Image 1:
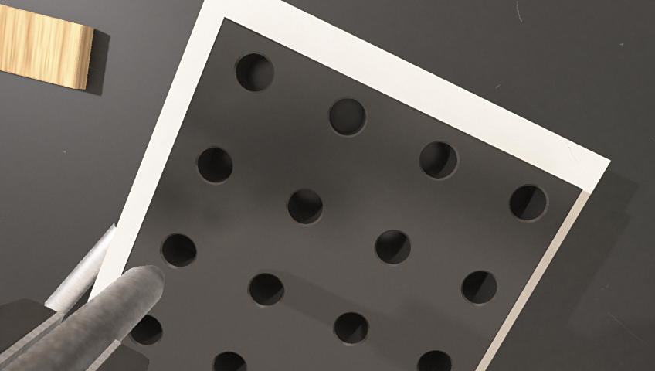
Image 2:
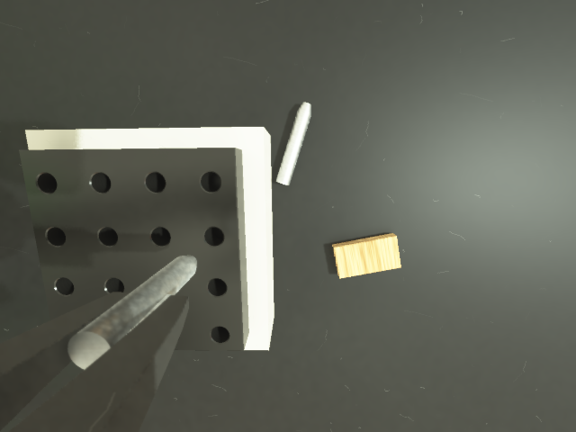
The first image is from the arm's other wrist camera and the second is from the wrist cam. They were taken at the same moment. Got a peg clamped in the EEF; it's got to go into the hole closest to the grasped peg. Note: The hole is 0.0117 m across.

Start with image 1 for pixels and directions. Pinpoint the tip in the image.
(152, 277)

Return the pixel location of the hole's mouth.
(178, 251)

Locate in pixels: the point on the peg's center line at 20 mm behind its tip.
(116, 309)

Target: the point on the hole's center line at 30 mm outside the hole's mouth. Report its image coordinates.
(140, 287)

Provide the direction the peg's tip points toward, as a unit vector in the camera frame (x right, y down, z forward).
[0.03, -0.18, 0.98]

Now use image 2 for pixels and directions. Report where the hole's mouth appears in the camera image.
(213, 236)

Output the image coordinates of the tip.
(190, 262)

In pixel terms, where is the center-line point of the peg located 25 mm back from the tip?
(164, 285)

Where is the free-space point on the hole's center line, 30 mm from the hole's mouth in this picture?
(194, 252)

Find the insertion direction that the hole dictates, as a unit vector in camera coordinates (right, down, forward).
[0.03, -0.18, 0.98]

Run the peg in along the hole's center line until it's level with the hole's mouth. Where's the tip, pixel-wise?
(210, 244)

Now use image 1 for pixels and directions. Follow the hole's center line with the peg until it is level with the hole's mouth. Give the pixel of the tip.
(189, 242)

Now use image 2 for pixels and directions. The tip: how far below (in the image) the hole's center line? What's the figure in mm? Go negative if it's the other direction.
4.5

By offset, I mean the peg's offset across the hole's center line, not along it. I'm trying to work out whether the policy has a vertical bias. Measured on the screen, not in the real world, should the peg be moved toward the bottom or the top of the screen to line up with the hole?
Top

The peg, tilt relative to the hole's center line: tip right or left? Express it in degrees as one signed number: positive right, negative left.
0

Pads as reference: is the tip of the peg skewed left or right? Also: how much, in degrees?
0°
